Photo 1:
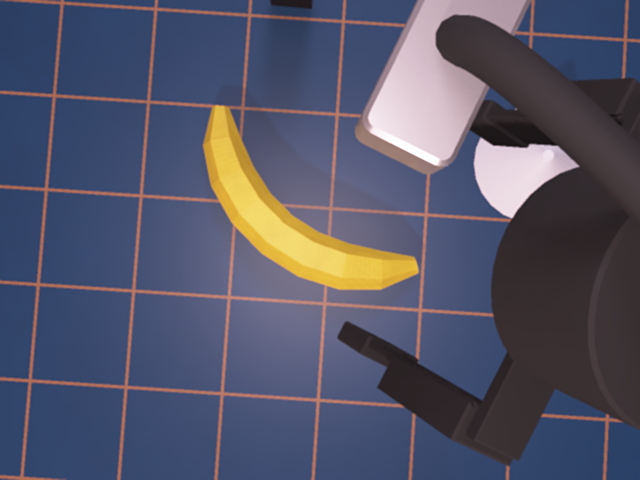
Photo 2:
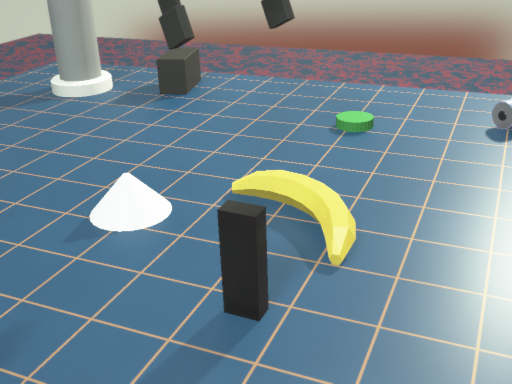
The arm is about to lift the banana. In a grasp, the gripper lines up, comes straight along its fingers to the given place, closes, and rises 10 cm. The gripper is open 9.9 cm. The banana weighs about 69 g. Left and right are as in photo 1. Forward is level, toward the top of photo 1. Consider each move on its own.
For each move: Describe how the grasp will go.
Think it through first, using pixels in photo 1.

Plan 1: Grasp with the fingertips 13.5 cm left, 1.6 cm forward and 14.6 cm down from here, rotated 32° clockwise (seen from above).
Open fingertips: (102, 261) and (243, 180)
Their height above the table: 0.4 cm
Way in: a finger hits the banana at (267, 206).
Answer: A finger hits the banana on the way in.

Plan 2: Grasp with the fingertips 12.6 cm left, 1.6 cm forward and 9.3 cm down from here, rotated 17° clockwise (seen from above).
Open fingertips: (107, 277) and (235, 150)
Their height above the table: 5.6 cm
Way in: clear.
Between the pads: nothing. They close 3.0 cm short of it.
Answer: The fingers miss it, and close on air.
